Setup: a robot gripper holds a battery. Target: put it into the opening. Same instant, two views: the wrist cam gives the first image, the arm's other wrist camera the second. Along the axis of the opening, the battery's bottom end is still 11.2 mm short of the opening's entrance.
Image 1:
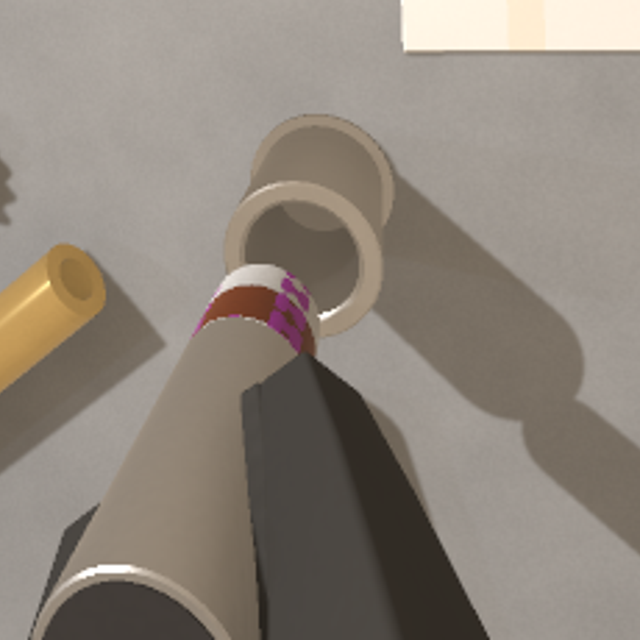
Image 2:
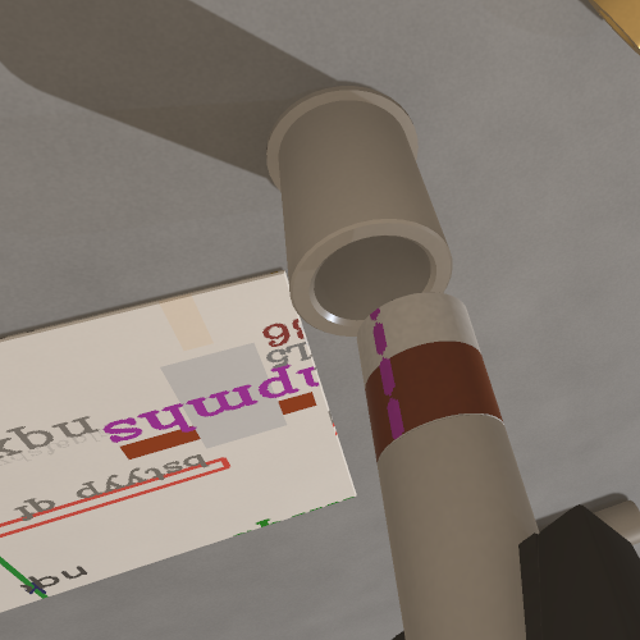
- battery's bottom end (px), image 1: [265, 318]
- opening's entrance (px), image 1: [300, 261]
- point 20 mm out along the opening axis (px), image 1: [280, 338]
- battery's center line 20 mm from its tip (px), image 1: [235, 406]
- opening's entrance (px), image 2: [374, 283]
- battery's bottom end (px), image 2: [412, 325]
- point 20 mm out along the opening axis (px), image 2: [403, 407]
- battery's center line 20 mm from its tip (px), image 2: [452, 487]
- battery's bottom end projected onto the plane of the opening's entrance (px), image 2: [395, 264]
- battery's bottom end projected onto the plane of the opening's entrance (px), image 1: [278, 278]

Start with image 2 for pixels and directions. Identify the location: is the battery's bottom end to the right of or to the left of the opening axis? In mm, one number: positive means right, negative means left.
3.5

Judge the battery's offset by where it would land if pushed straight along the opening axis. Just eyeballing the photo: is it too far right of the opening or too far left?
It's too far right.

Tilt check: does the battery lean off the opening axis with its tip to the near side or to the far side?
near side

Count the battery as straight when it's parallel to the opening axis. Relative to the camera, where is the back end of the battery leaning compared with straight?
Away from the camera

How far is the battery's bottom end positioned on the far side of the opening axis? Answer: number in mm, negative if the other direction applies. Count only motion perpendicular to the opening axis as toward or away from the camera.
-2.6

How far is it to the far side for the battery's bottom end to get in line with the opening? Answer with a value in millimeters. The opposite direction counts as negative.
2.6
